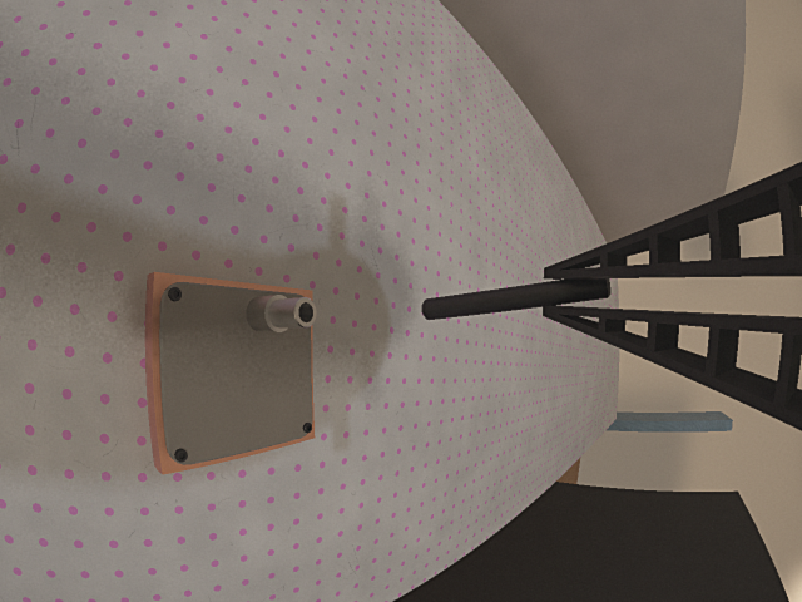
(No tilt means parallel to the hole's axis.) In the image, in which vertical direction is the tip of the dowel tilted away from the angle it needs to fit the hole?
Down

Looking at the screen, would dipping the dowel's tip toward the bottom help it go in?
No

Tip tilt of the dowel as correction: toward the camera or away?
As correction, the tip should be tilted 2.6° away from the camera.

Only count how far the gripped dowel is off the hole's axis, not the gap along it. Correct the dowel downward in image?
No

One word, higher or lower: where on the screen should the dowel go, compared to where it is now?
higher

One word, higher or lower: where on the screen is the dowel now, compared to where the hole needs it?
lower

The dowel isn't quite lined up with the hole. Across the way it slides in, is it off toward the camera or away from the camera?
away
